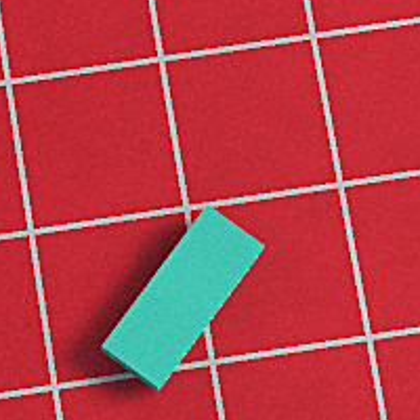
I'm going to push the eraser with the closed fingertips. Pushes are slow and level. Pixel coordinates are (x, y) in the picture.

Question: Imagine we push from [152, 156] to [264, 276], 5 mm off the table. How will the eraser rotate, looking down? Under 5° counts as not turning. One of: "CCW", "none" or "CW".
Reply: CW
